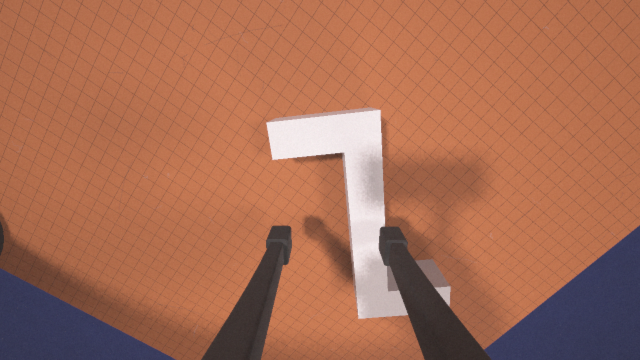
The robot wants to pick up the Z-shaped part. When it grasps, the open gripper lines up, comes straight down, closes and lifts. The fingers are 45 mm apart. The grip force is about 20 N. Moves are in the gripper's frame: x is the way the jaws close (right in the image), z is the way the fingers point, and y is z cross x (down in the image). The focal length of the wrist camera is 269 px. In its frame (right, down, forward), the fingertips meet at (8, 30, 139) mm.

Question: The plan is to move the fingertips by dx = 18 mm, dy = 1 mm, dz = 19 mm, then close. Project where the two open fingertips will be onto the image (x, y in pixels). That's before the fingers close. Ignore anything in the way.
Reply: (327, 222) and (404, 223)

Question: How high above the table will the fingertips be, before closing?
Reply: 20 mm

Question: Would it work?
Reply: Yes
